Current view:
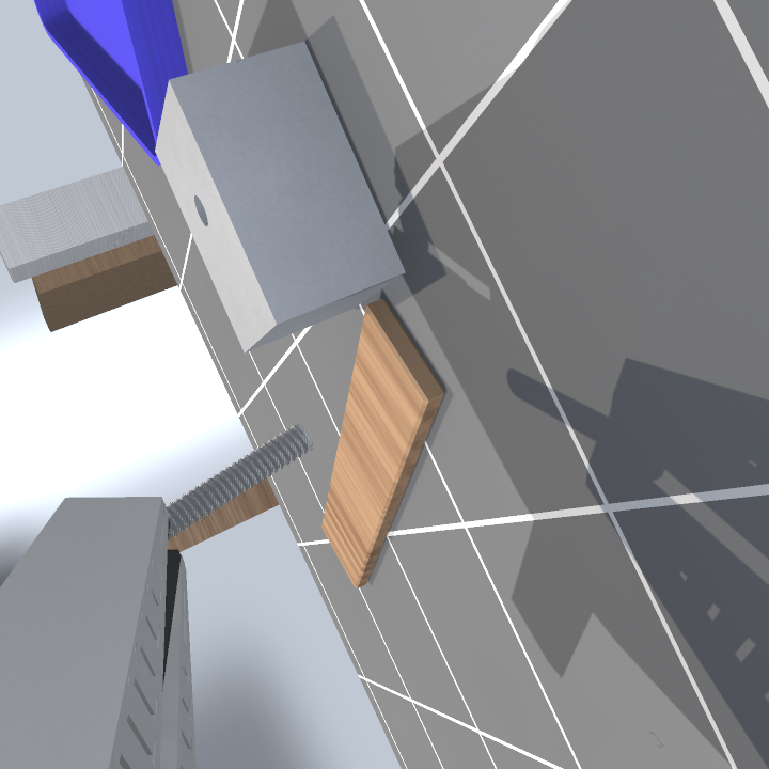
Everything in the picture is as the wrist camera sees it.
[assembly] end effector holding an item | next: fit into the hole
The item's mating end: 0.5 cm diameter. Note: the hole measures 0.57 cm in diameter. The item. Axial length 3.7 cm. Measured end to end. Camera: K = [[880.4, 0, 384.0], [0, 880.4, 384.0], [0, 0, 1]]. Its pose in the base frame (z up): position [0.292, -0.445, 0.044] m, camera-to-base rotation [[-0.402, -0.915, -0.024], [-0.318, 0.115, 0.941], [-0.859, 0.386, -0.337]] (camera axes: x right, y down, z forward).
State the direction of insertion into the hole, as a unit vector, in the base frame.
[0.00, 0.00, -1.00]

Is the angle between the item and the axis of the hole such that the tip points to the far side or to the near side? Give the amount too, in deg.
Far side, 3°

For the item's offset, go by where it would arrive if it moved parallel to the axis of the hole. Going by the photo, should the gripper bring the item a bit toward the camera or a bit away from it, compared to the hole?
A bit away from the camera, 24.7 mm.

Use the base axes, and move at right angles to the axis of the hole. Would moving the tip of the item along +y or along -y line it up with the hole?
+y

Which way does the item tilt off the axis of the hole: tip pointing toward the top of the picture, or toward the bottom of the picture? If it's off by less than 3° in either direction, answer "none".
Up

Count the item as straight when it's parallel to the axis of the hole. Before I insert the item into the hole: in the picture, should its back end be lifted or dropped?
Lifted

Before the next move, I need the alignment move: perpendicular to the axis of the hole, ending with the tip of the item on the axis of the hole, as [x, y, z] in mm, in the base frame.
[43.2, 20.1, 0.0]

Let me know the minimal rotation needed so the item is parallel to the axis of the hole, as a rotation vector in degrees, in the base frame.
[-2, 8, 0]

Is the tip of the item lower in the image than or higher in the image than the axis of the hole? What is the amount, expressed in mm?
Lower, 40.7 mm

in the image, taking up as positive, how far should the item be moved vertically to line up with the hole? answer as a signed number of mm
+40.7 mm

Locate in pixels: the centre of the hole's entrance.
(201, 211)

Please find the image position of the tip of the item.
(304, 435)

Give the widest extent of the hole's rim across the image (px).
33 px

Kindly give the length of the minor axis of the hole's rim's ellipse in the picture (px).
7 px

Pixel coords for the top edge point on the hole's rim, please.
(194, 195)

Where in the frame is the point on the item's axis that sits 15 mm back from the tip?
(222, 488)

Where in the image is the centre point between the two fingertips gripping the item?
(129, 535)

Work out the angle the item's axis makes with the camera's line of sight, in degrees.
75°

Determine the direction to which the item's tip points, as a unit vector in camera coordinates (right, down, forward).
[0.79, -0.50, 0.36]

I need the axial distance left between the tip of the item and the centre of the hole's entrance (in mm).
4.1 mm

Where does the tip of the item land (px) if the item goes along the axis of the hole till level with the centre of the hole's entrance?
(328, 425)
